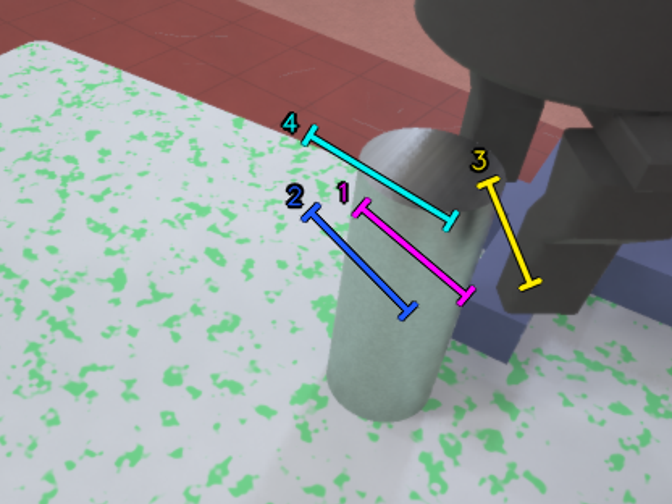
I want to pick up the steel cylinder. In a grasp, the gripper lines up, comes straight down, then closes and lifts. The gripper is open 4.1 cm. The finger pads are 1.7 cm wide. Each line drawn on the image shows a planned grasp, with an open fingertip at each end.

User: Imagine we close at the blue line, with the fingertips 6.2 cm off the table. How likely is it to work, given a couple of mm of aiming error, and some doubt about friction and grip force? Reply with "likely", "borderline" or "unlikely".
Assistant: unlikely
